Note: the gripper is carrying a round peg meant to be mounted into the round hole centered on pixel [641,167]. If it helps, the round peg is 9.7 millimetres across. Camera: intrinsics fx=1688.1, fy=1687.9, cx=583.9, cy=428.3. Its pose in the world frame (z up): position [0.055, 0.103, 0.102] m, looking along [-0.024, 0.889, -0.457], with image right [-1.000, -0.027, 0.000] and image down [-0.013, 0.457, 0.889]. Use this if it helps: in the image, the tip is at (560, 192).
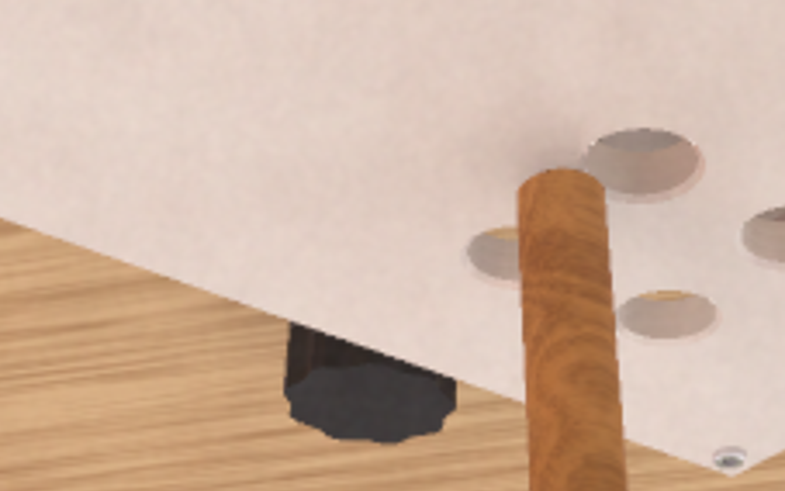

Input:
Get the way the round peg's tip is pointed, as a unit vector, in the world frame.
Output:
[0.06, 0.03, -1.00]

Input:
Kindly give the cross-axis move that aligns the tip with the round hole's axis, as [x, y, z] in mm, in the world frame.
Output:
[-8.9, -0.5, 0.0]

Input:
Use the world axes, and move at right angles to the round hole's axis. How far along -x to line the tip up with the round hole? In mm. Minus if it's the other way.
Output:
9

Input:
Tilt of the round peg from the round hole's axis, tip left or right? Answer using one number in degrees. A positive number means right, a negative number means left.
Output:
-3

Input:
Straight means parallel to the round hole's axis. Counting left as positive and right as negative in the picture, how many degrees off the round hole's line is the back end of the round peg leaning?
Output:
-3°
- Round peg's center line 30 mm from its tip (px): (575, 434)
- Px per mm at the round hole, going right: 9.1
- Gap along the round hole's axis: 3 mm
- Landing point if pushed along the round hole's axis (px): (560, 168)
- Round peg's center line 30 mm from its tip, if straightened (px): (558, 438)
